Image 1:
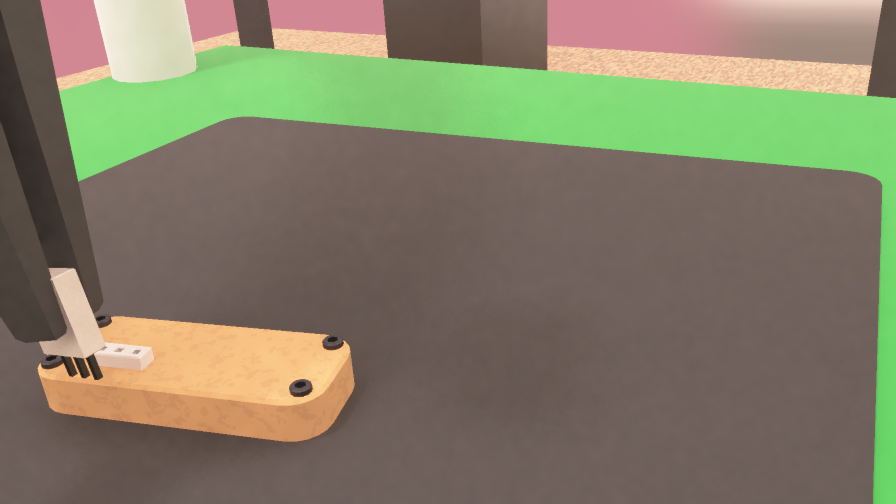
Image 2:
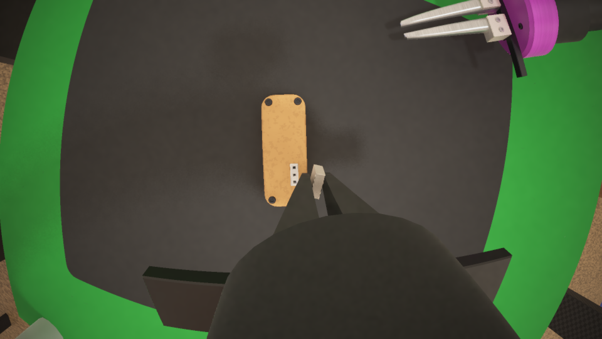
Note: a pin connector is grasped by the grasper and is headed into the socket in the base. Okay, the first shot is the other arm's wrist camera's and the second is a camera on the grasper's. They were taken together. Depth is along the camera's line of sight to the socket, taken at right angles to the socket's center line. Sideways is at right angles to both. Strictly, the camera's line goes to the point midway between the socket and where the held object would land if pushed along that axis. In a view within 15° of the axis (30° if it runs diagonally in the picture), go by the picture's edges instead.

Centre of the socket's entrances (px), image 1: (118, 349)
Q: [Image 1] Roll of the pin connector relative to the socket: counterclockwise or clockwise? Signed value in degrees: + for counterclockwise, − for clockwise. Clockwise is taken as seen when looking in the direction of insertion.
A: -14.6
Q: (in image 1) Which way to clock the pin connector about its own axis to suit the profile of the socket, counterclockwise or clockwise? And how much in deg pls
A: 14.6 degrees counterclockwise
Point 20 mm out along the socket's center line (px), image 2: (295, 178)
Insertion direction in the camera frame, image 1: [0.06, 0.90, 0.43]
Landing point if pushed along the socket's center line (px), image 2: (314, 172)
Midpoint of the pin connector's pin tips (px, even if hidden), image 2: (314, 173)
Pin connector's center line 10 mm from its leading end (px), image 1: (71, 340)
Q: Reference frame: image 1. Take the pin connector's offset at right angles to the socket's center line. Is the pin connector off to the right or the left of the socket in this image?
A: The left
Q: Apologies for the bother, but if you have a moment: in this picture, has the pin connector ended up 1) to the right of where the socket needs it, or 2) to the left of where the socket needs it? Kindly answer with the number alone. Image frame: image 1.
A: 2
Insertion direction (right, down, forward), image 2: [-0.06, -0.11, 0.99]
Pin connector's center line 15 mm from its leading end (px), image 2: (316, 179)
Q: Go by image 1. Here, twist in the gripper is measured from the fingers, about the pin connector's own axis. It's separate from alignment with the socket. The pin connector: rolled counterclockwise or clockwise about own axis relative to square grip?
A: Clockwise
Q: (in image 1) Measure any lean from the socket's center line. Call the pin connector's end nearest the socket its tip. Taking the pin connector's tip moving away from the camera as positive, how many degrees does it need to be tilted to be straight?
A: 8.8°
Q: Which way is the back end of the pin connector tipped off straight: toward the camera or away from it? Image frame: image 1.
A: The back end is tipped away from the camera.
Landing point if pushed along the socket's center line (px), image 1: (87, 380)
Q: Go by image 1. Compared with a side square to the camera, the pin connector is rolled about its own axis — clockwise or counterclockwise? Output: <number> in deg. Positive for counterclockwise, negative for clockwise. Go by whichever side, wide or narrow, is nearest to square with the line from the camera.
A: +29.0
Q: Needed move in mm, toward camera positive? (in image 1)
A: -11.2 mm
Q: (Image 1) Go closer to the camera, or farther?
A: Farther.
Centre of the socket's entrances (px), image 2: (294, 174)
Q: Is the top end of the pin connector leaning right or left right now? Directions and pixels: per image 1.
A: Left
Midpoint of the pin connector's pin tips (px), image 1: (86, 376)
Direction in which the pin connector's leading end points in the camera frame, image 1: [0.21, 0.92, 0.34]
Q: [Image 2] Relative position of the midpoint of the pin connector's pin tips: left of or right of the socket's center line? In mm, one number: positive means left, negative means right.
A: -14.3
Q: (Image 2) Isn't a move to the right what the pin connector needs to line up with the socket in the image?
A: No
